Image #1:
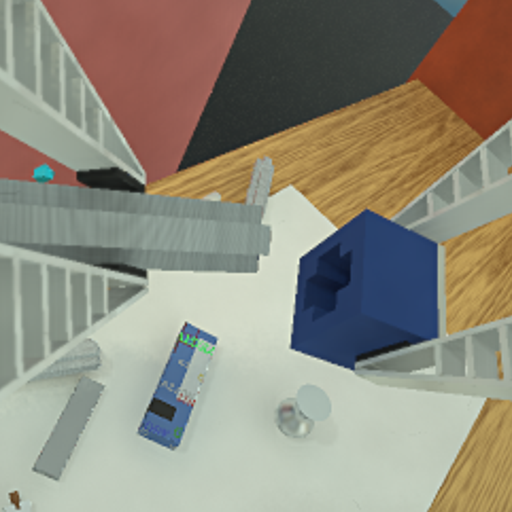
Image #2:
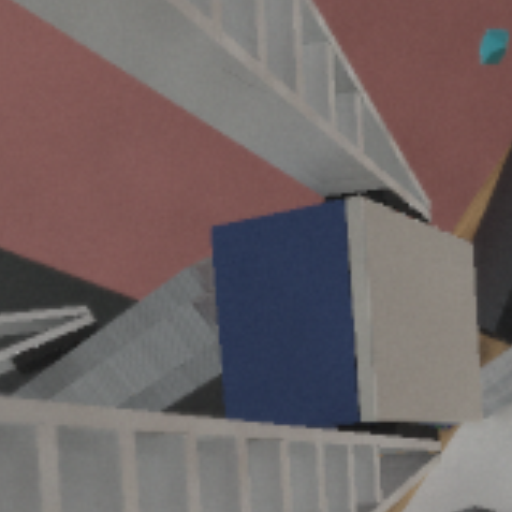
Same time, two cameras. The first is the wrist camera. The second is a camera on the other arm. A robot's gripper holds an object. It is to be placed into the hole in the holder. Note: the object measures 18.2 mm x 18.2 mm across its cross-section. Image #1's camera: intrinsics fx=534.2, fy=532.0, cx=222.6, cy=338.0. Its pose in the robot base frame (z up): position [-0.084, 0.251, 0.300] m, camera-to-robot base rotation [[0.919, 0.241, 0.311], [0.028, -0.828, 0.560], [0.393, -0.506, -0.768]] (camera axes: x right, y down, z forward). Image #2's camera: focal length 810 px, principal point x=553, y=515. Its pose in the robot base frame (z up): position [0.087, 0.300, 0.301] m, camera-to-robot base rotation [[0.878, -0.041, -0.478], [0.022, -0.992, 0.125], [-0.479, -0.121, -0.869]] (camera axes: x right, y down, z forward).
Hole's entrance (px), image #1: x=326, y=282
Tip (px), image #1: x=254, y=239
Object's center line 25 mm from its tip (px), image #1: x=171, y=234
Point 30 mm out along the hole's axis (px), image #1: x=229, y=242
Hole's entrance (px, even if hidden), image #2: x=289, y=340
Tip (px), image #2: x=234, y=302
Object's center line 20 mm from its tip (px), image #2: x=165, y=349
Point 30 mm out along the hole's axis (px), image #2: x=162, y=356
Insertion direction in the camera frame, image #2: [0.91, -0.01, -0.41]
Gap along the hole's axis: 20 mm
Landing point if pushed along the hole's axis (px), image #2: x=317, y=289
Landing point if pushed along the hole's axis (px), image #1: x=312, y=264
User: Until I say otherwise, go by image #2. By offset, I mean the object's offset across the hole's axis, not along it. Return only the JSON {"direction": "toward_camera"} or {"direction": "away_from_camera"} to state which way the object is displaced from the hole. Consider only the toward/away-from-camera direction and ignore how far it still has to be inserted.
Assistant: {"direction": "away_from_camera"}
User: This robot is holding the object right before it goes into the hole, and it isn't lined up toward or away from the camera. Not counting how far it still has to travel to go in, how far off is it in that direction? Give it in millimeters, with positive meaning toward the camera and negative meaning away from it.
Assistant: -10 mm
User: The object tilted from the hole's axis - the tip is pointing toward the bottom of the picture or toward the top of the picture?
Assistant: Up
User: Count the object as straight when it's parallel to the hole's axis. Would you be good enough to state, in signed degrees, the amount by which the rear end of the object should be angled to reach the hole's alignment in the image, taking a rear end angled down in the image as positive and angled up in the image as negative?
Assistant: -20°
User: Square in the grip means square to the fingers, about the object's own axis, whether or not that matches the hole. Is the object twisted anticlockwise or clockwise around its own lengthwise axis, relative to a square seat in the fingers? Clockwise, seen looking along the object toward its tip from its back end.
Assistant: Clockwise
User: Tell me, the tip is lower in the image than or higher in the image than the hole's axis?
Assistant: Higher
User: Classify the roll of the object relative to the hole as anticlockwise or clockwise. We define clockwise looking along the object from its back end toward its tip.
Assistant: Clockwise
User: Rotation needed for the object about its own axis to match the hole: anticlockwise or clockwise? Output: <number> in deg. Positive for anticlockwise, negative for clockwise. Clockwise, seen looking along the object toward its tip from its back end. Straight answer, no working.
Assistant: 28
